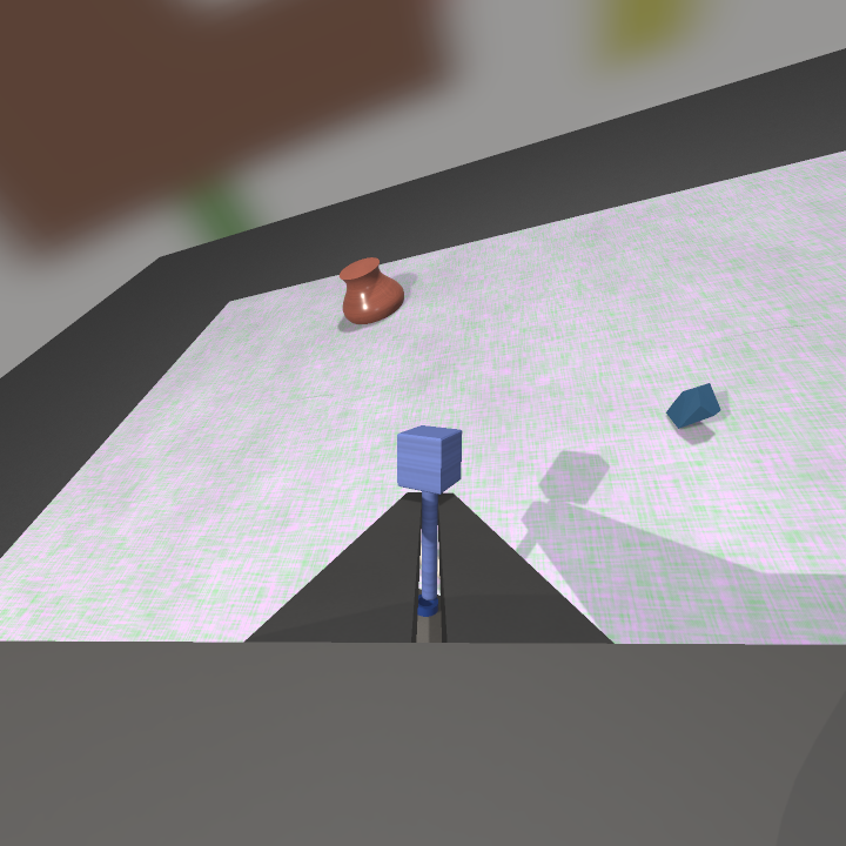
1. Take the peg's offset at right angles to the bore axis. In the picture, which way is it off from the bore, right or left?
right
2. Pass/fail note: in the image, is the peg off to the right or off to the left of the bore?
Off to the right
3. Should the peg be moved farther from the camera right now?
No
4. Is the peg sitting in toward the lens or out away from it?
out
